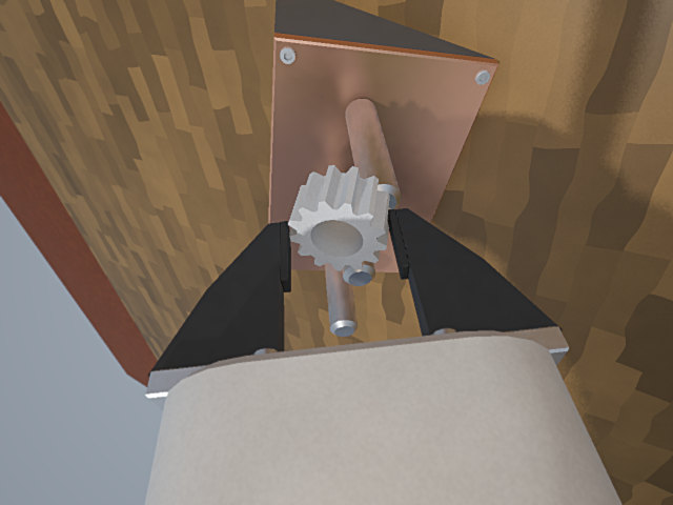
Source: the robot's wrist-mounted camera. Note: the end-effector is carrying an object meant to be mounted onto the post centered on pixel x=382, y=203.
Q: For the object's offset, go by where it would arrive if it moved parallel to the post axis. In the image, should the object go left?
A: No
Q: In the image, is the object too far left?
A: Yes
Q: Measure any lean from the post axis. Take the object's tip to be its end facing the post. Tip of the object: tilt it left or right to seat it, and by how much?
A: Left by 13.8°
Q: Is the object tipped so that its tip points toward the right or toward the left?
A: Its tip points toward the right.
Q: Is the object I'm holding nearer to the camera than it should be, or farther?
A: It's nearer than it should be.
